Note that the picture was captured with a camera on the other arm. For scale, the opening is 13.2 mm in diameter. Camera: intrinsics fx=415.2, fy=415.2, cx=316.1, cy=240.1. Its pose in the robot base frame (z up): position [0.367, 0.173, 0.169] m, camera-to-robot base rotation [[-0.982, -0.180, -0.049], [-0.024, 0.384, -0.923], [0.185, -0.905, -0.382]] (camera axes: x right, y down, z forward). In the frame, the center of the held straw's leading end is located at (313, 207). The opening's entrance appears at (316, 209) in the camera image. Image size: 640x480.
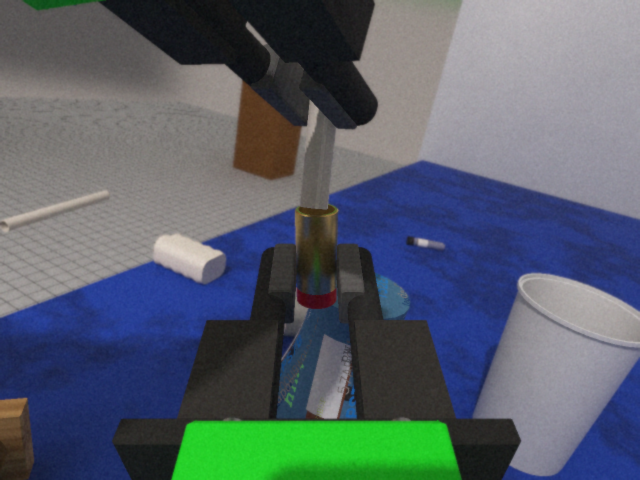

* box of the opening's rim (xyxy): [298, 203, 334, 215]
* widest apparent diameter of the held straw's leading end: 28 px
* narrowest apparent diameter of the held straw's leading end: 2 px
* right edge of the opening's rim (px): (334, 209)
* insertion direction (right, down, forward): [0.00, 0.92, 0.39]
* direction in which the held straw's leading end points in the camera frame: [-0.10, 0.98, 0.15]
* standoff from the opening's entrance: 3 mm
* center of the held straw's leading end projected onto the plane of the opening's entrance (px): (313, 214)

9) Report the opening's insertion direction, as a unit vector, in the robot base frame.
[-0.19, 0.00, -0.98]

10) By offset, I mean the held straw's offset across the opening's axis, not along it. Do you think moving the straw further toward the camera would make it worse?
Yes

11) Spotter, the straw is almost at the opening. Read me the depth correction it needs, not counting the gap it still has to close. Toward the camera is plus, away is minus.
-6 mm

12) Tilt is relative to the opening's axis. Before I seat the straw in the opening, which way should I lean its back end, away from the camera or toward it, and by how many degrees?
Toward the camera, by 14.4 degrees.

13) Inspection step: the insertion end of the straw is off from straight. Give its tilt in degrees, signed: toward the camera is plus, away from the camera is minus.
14.4°

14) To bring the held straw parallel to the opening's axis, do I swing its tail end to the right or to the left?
left

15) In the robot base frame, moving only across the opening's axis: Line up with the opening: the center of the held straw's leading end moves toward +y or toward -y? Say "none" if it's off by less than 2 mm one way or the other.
-y

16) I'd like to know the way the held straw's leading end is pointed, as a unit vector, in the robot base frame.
[-0.08, 0.25, -0.97]

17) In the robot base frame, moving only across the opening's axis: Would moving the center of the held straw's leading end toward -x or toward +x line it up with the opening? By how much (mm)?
-x, 1 mm

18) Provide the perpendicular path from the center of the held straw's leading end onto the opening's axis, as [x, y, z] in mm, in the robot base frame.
[-0.9, -5.9, 0.2]
